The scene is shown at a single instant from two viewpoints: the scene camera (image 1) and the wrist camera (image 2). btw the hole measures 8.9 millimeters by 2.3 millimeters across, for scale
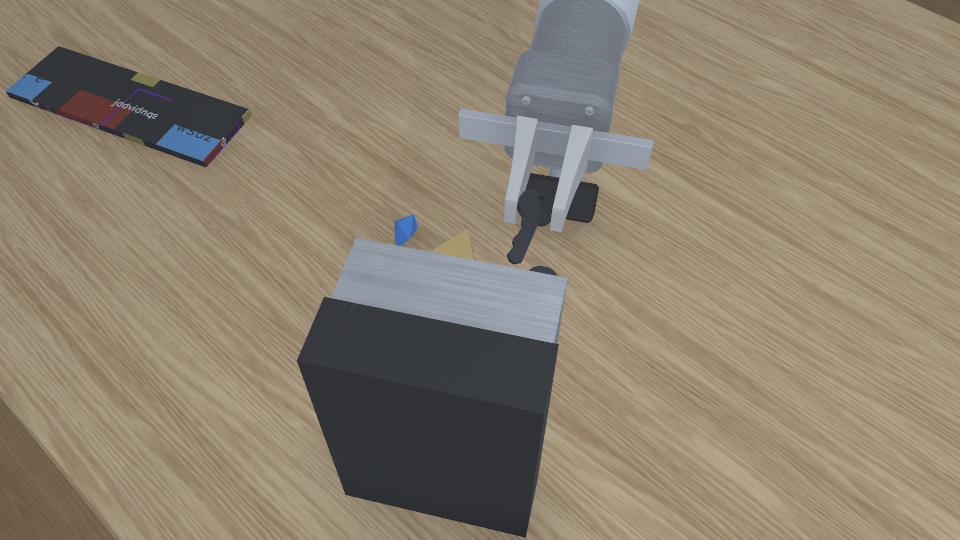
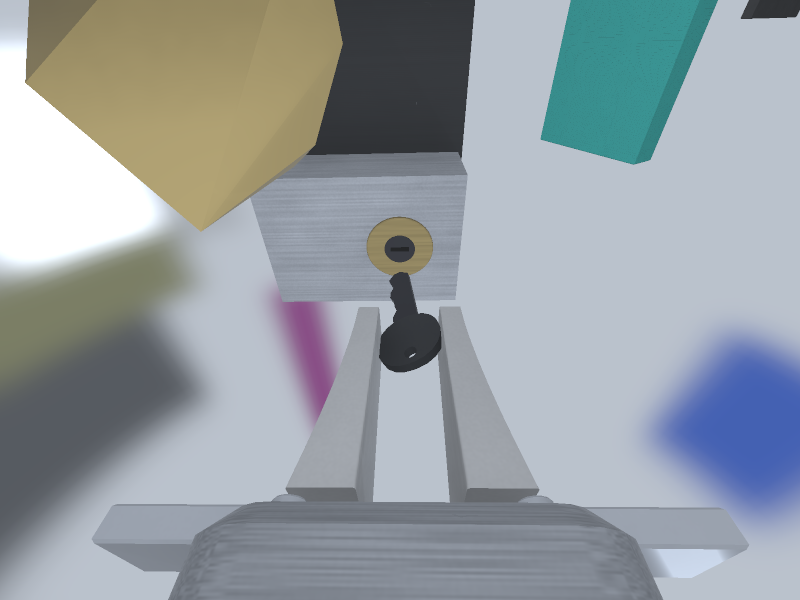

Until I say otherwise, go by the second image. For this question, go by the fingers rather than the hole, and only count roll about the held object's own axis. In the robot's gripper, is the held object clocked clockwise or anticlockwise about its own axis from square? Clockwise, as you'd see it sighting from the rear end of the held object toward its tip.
Anticlockwise
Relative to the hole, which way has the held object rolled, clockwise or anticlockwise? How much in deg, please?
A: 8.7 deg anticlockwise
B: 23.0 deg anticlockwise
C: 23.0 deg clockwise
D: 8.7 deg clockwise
B
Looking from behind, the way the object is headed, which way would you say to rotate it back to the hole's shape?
Clockwise.
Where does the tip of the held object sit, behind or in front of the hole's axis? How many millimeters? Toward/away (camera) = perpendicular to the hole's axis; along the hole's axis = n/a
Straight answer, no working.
5.0 mm in front
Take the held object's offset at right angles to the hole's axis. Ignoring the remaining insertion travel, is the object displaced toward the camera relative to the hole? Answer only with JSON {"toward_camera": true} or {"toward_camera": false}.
{"toward_camera": true}
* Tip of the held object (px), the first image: (512, 262)
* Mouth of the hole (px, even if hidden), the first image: (499, 304)
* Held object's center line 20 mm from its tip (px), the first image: (524, 233)
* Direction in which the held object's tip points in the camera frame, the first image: [-0.34, 0.72, -0.61]
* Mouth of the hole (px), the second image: (399, 249)
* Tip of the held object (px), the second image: (397, 275)
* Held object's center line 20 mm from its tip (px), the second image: (403, 304)
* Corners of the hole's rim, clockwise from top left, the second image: (390, 247), (409, 247), (409, 251), (390, 251)
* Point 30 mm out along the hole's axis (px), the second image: (398, 286)
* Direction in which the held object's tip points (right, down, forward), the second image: [-0.10, -0.57, 0.82]
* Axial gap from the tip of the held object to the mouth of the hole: 29.0 mm
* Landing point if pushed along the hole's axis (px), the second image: (399, 239)
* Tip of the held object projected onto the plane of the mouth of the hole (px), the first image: (499, 310)
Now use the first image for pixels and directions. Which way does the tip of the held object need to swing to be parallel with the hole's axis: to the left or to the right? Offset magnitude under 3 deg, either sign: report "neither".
Right
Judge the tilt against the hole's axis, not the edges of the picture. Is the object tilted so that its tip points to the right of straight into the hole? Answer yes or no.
no
